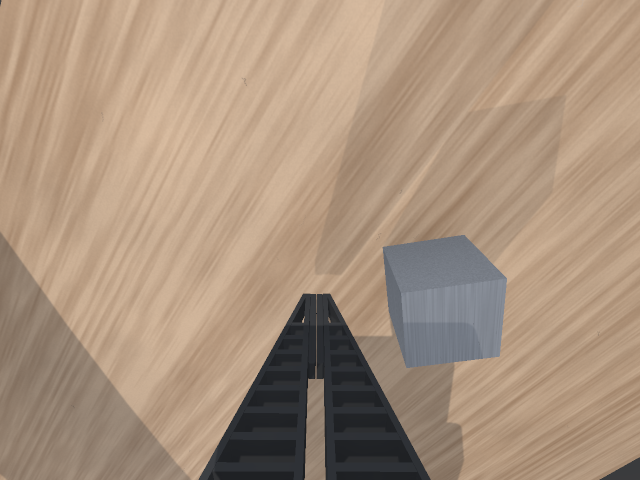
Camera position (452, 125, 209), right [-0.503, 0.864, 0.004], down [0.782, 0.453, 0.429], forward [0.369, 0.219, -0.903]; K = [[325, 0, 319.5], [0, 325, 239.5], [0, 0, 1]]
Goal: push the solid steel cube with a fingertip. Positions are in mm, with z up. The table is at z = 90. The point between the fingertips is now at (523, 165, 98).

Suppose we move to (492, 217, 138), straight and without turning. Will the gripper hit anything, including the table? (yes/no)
yes

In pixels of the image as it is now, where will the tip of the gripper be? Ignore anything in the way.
(515, 377)

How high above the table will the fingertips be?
48 mm
